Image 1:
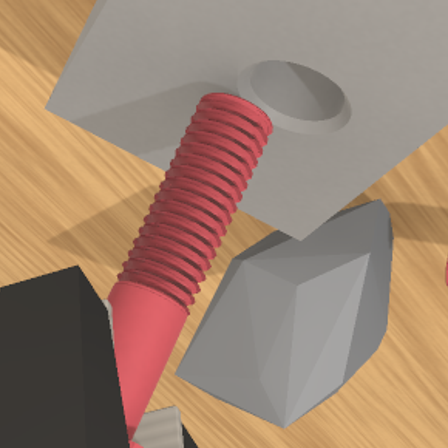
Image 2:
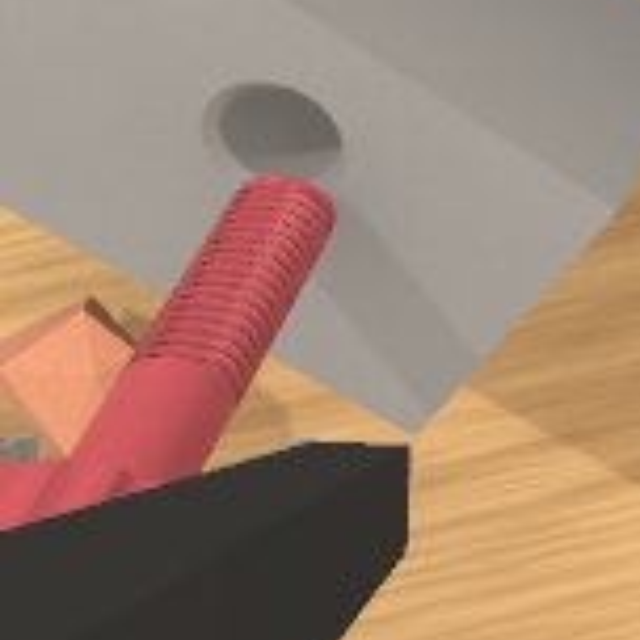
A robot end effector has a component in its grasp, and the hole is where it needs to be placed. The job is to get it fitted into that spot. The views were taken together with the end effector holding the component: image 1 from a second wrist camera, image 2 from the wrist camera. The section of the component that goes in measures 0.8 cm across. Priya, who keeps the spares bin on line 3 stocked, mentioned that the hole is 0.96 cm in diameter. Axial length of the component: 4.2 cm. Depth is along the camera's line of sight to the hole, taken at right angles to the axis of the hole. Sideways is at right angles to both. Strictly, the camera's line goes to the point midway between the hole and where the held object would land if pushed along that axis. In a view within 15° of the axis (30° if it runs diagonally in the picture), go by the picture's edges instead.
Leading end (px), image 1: (237, 113)
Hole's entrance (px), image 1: (293, 98)
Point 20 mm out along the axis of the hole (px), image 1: (221, 272)
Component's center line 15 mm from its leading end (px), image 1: (176, 244)
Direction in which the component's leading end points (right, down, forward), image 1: [0.43, -0.89, 0.18]
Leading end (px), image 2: (285, 209)
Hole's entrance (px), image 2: (274, 141)
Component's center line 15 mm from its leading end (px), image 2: (211, 336)
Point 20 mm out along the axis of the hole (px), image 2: (133, 289)
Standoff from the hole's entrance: 1.8 mm
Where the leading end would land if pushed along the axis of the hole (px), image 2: (296, 197)
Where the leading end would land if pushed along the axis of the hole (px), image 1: (243, 98)
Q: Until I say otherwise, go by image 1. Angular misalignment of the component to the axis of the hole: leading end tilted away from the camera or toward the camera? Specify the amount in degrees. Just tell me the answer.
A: 8 degrees toward
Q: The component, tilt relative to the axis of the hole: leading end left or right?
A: Right
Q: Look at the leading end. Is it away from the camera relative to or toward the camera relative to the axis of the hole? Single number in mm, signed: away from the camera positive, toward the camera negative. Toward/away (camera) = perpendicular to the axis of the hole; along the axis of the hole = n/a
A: 3.2
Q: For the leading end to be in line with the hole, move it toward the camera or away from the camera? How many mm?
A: 3.2 mm toward
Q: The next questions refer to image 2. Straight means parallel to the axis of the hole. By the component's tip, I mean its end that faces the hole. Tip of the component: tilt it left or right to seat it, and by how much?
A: Right by 8°
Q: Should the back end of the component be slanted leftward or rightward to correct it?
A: It should be slanted leftward.
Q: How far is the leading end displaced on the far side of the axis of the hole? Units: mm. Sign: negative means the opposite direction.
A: 3.6
